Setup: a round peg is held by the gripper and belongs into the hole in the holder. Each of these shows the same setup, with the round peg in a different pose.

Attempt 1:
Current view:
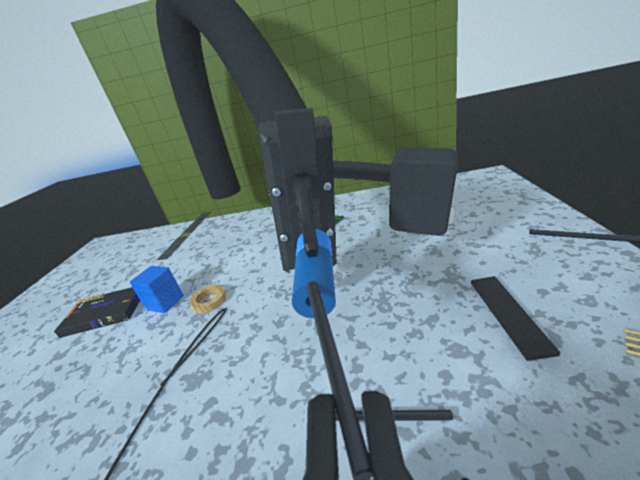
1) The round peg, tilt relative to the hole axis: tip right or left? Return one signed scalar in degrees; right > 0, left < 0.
-10
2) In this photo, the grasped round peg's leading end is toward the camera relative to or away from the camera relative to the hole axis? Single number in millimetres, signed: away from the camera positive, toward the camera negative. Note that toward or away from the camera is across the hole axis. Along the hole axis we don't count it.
-9
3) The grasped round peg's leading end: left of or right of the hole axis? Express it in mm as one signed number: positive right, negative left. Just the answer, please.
-1
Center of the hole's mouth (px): (313, 301)
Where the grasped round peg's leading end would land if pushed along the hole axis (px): (312, 284)

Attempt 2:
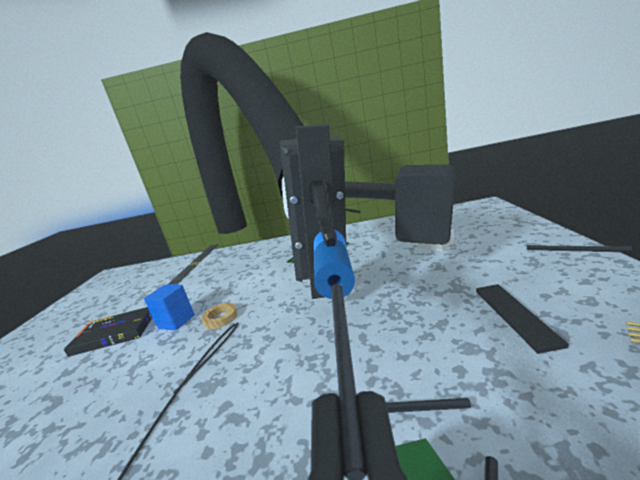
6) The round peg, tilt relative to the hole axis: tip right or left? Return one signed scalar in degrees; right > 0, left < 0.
2
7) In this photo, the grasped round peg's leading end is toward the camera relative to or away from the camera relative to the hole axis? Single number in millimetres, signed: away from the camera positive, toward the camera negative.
-4
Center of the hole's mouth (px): (334, 281)
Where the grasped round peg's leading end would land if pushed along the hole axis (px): (334, 273)

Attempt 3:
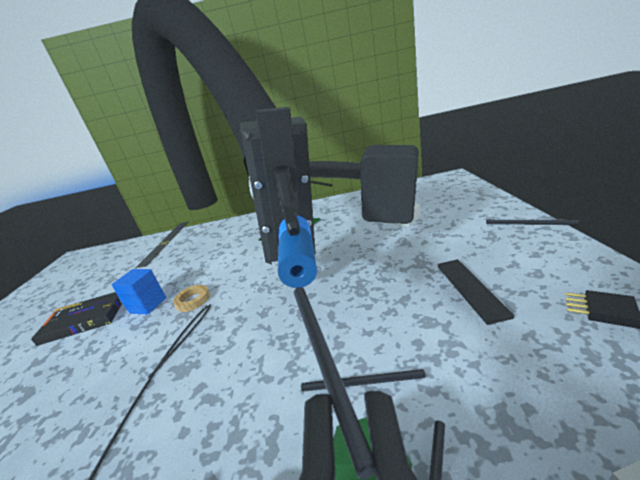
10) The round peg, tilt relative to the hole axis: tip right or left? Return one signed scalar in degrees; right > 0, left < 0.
-10
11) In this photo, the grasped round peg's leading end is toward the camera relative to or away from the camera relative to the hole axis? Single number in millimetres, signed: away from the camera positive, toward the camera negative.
-4
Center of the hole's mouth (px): (297, 271)
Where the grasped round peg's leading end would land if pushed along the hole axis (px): (297, 264)

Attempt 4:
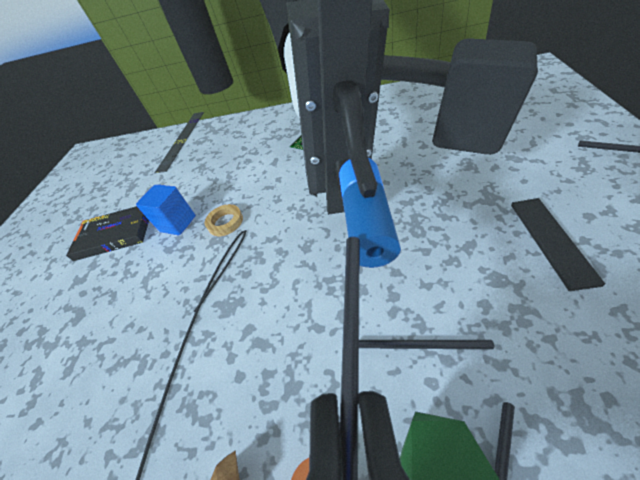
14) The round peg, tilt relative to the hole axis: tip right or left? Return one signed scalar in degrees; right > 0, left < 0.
9
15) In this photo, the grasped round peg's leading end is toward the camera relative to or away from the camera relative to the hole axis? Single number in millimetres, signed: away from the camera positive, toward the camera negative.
-10
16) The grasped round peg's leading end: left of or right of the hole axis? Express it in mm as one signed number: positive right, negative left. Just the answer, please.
-7
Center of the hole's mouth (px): (375, 252)
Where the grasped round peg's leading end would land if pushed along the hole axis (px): (352, 238)

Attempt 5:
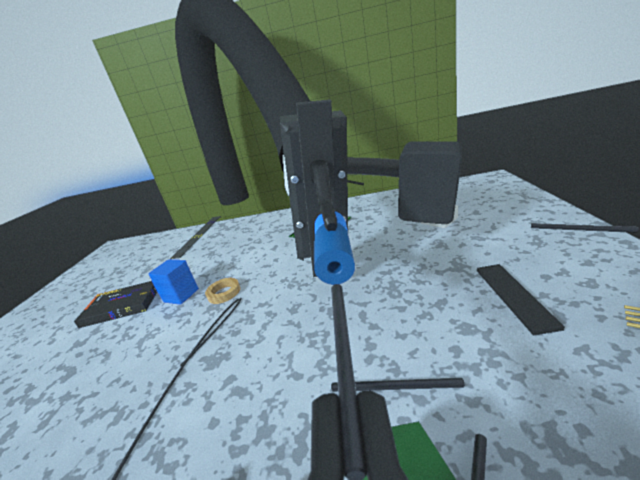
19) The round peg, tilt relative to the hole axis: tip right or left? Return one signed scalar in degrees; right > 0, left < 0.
0
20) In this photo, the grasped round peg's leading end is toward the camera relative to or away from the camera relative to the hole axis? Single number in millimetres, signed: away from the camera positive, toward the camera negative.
0
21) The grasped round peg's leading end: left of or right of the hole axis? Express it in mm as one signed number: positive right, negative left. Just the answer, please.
0
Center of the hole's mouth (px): (334, 267)
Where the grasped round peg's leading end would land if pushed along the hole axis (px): (334, 267)

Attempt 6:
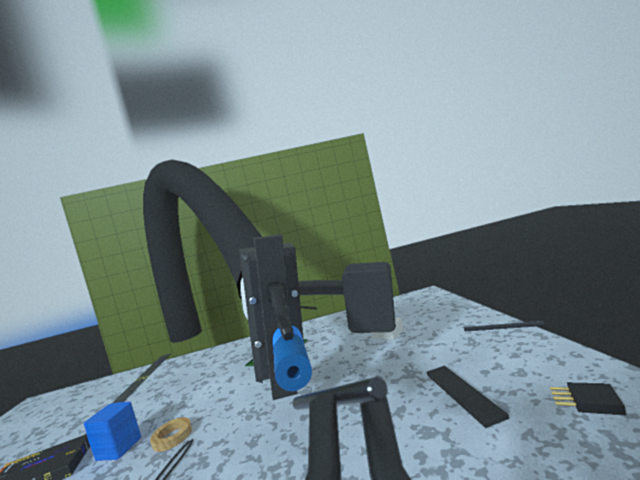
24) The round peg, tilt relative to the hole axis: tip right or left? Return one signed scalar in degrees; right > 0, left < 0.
-15
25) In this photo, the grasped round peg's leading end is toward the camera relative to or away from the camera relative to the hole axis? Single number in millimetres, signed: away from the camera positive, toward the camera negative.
-2
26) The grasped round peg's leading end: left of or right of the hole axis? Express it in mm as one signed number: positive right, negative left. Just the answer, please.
-1
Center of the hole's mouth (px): (293, 372)
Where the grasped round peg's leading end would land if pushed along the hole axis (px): (291, 369)

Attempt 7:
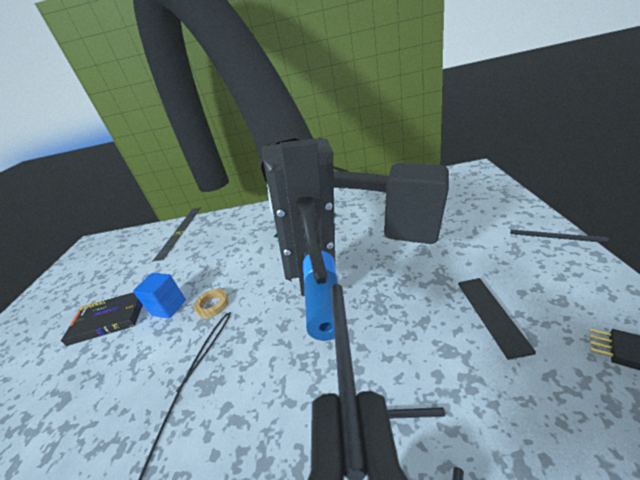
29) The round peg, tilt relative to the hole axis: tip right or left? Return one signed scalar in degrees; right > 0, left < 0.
3
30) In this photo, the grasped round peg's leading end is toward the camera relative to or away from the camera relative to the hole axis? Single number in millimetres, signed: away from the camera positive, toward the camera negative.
-27
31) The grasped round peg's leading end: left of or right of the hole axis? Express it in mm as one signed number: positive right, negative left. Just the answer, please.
7
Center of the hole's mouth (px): (326, 327)
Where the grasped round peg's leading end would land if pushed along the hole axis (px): (335, 281)

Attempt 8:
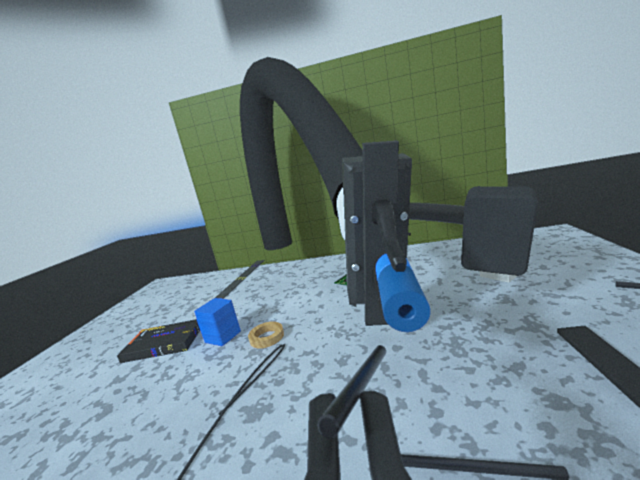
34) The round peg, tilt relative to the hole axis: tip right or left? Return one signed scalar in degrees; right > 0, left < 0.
9
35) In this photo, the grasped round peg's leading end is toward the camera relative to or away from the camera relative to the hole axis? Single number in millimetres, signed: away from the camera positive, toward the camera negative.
14
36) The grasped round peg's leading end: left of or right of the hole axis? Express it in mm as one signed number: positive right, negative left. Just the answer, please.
-13
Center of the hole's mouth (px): (406, 312)
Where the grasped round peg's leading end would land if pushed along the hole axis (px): (380, 347)
